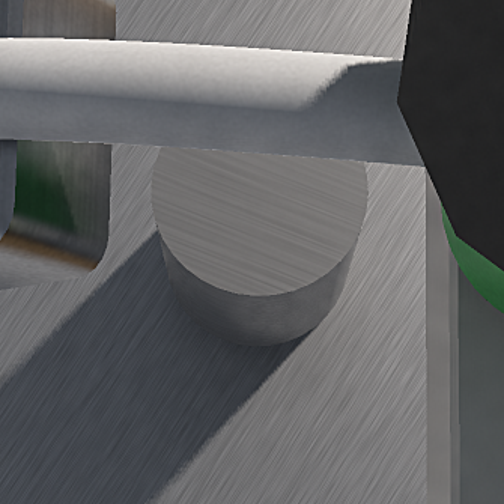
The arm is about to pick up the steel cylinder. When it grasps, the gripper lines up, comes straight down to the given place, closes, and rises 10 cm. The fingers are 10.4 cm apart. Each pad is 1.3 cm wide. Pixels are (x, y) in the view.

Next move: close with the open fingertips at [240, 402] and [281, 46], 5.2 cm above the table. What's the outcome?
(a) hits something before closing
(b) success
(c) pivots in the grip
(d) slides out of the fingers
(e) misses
b
